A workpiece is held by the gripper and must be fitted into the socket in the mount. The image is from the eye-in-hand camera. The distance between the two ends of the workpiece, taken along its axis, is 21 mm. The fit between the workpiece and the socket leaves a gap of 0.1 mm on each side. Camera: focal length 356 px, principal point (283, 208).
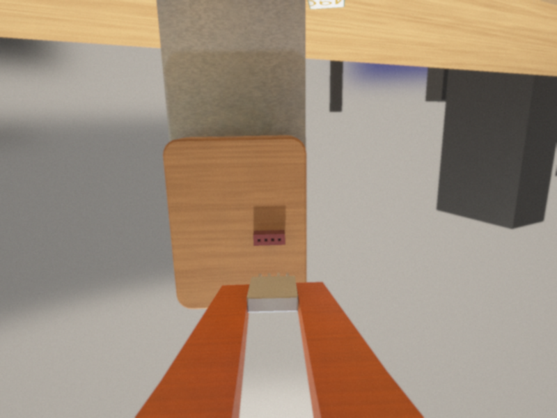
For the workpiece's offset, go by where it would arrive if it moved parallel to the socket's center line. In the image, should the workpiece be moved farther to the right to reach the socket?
No

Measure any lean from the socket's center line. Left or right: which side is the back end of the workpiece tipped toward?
Left

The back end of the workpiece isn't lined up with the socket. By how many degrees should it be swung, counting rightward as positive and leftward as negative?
+2°

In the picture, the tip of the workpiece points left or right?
right

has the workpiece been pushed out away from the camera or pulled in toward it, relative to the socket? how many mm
pulled in toward the camera, 1.6 mm

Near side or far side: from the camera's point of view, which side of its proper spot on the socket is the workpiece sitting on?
Near side

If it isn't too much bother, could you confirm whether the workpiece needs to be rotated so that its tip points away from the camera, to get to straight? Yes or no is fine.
No

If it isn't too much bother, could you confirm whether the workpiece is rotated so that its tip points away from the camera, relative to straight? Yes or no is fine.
Yes

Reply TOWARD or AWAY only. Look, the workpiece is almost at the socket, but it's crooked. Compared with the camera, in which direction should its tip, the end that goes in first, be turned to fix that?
TOWARD
